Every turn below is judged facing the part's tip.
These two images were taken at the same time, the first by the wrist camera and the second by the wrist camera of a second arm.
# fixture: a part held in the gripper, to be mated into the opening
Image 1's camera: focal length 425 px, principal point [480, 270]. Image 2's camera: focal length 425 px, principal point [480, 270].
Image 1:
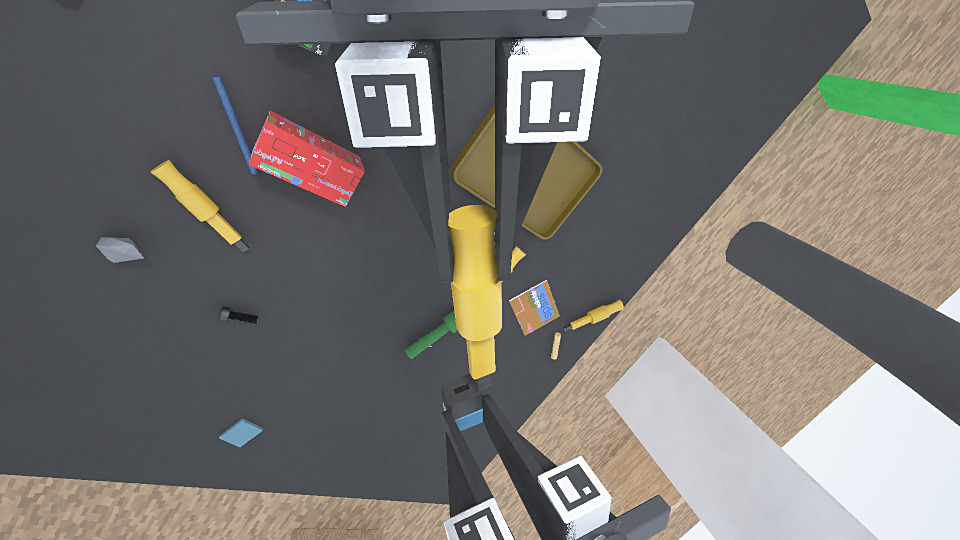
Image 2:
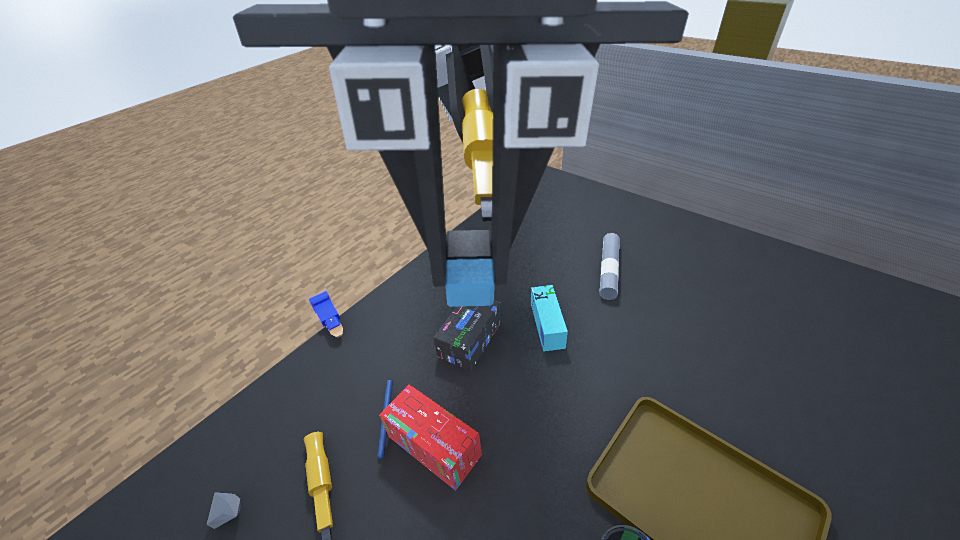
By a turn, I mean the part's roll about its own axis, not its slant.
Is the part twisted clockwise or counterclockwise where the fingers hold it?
clockwise
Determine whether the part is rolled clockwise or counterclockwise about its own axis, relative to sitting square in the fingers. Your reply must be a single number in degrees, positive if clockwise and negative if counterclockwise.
+22
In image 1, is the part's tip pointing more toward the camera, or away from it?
away
